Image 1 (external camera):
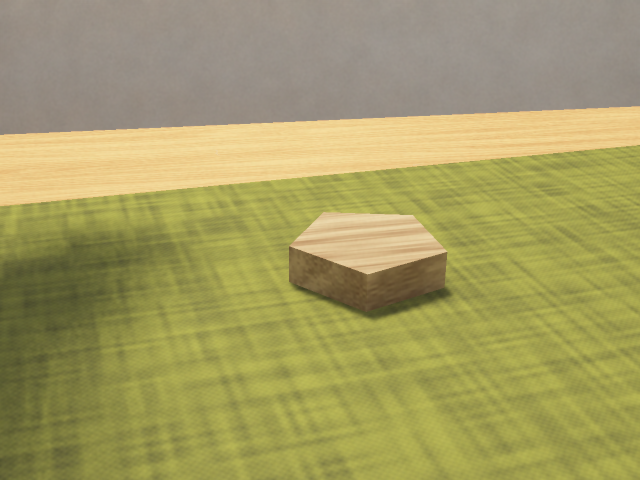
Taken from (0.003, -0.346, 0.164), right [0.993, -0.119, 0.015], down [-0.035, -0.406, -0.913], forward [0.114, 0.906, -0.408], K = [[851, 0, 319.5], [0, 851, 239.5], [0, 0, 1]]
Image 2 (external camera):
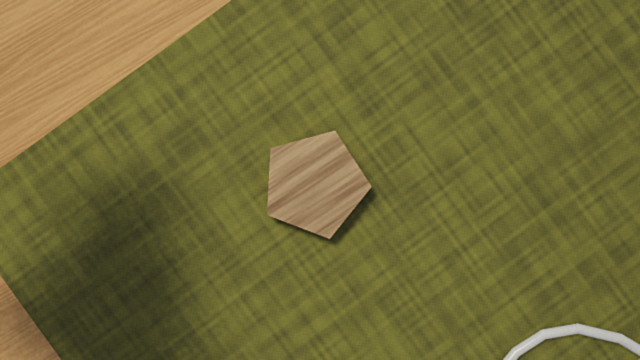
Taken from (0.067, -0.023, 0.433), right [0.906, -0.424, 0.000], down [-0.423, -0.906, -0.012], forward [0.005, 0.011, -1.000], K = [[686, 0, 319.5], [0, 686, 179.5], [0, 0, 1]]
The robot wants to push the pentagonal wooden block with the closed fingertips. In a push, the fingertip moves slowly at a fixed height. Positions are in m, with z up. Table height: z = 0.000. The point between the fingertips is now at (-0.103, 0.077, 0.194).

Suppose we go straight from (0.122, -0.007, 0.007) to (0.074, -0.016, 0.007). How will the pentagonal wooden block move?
It slides along with almost no turn.
